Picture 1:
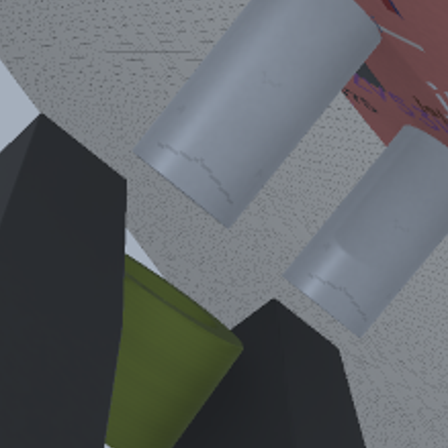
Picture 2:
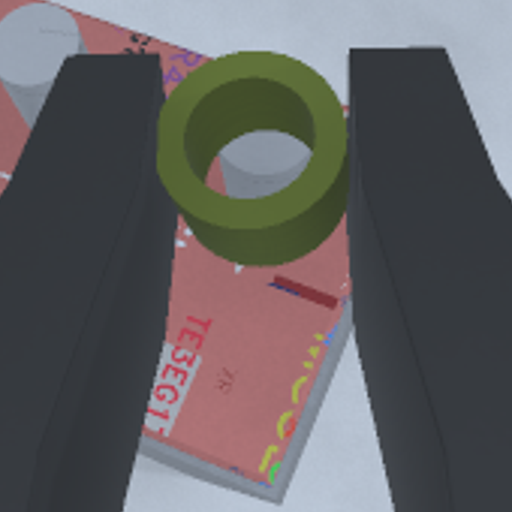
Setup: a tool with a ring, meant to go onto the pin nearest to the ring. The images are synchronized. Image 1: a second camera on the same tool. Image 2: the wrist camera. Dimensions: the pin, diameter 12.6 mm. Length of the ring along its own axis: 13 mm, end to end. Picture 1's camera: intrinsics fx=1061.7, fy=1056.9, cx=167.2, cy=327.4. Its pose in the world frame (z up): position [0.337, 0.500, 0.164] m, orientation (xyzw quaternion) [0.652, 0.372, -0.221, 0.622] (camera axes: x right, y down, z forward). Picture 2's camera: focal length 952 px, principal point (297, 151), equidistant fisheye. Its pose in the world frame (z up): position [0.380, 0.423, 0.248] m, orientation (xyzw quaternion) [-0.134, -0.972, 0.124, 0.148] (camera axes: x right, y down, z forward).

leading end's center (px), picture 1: (160, 287)
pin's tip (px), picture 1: (180, 190)
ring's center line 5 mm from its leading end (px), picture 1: (130, 331)
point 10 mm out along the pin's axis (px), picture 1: (118, 267)
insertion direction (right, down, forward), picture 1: [0.63, -0.77, -0.09]
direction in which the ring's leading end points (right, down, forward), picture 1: [0.57, -0.81, -0.13]
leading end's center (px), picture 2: (263, 184)
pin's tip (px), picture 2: (265, 127)
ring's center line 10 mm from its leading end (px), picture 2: (252, 148)
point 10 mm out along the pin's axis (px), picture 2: (261, 90)
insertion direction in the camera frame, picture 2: [0.01, 0.39, 0.92]
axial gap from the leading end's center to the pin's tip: 8 mm
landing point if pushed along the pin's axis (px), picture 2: (266, 209)
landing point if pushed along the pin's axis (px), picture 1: (216, 217)
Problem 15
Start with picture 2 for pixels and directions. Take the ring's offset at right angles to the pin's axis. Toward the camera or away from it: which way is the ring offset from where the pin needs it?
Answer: Toward
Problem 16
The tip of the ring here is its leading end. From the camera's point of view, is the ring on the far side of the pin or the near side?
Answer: The near side
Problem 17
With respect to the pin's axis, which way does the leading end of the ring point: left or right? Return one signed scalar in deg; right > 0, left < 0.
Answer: 4
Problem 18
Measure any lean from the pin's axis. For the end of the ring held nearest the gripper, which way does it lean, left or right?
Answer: left
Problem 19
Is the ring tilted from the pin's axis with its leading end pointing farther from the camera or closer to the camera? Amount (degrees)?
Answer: 0 deg
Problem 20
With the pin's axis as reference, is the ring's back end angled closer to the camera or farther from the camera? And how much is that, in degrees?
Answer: 0 deg
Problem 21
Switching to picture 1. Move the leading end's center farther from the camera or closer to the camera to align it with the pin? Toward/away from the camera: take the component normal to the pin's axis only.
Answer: farther
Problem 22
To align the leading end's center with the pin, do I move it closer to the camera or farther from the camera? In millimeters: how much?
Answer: 10 mm farther
